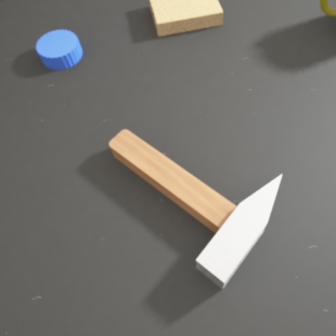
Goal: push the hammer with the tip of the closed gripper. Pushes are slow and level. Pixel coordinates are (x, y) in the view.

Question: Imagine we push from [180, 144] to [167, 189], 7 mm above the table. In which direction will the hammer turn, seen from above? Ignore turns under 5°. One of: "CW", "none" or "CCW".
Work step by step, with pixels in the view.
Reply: In the view, it goes mostly down.
The center of mass is at [234, 229].
The push's line passes left of the center of mass.
Pushing down, left of the center of mass, turns it counterclockwise.
Answer: CCW
